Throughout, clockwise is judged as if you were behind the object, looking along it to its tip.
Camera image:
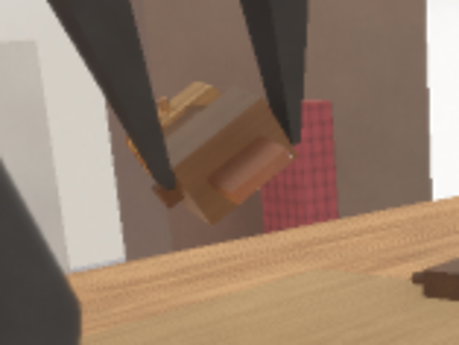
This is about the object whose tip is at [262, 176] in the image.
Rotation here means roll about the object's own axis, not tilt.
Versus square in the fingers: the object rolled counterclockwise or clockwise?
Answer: Clockwise
